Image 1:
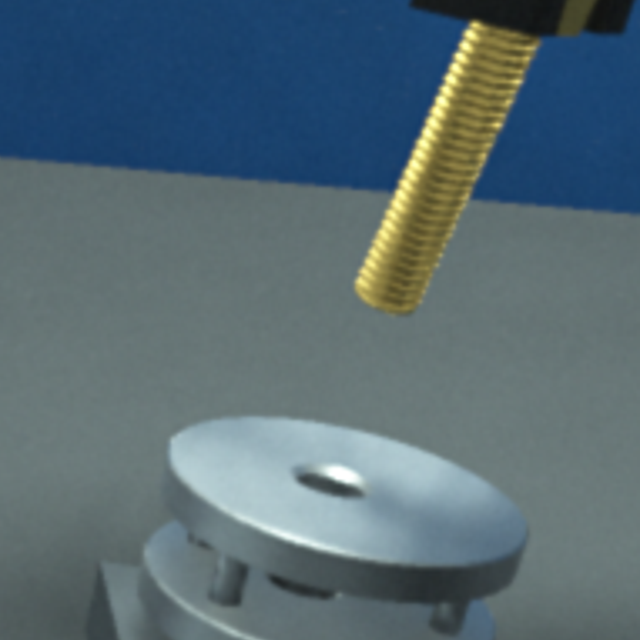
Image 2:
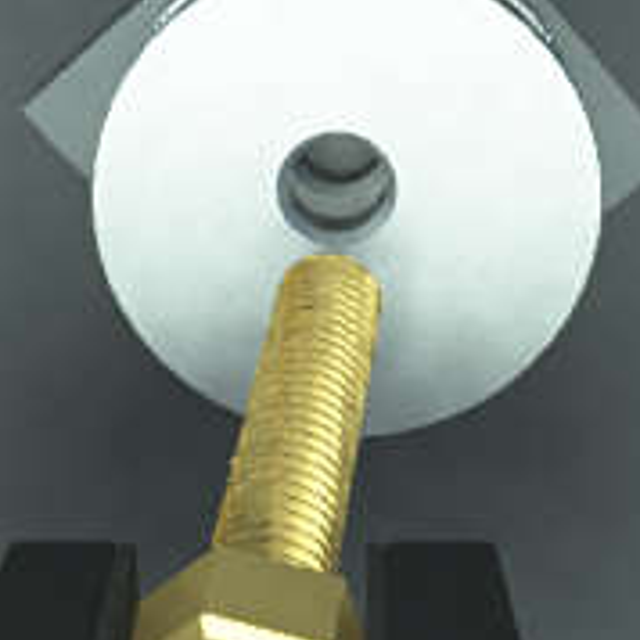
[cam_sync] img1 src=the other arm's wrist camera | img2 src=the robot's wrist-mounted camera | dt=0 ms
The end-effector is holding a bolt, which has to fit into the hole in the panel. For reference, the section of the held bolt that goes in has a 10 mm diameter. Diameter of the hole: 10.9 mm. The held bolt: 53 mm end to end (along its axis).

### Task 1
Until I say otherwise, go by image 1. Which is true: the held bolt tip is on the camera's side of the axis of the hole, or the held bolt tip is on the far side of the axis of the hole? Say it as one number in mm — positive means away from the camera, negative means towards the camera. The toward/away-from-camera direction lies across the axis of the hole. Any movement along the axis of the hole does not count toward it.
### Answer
-0.3
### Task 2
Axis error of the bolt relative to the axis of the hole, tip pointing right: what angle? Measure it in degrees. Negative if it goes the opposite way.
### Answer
-9
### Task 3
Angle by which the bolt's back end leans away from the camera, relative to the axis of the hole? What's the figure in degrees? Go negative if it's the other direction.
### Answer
-10
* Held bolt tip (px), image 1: (384, 299)
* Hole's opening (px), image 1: (331, 480)
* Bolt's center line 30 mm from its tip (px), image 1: (469, 112)
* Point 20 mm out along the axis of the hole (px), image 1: (364, 358)
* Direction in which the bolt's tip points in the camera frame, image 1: [-0.27, 0.76, 0.59]
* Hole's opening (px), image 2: (336, 189)
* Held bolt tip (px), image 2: (330, 295)
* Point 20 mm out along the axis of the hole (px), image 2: (332, 252)
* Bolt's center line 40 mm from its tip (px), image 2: (267, 590)
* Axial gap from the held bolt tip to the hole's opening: 29.6 mm
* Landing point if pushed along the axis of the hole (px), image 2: (336, 195)
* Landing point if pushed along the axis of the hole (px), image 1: (335, 482)
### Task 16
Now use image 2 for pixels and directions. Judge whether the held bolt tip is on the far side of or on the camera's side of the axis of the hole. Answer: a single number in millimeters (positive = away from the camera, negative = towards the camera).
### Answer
0.7
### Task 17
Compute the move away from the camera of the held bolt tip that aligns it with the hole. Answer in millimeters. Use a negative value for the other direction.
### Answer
-0.7
